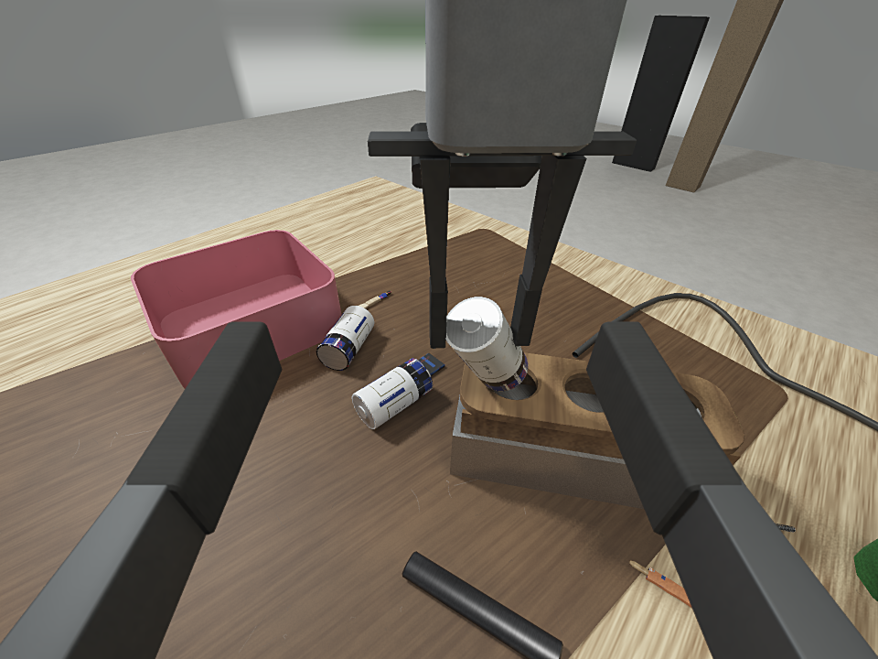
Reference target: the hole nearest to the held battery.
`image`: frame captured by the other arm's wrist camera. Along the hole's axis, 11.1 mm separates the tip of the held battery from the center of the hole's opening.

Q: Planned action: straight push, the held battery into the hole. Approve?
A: Not yet. Tilt the held battery's tail end 18° right and 26° to the far side, pivoting on its tip. Move the held battery 7.6 mm right and 3.1 mm to the far side. Then push it straight in.

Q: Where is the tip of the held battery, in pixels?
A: [502, 367]

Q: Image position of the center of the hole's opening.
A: [512, 378]

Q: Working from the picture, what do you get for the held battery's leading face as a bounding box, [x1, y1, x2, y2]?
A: [478, 344, 528, 391]

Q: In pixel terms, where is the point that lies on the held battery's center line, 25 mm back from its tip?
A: [491, 351]

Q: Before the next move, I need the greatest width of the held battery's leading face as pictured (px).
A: 51

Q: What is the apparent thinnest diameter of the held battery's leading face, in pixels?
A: 45

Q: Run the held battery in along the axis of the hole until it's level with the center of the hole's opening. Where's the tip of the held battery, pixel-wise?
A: [500, 379]

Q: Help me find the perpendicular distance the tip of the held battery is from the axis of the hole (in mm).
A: 8.3
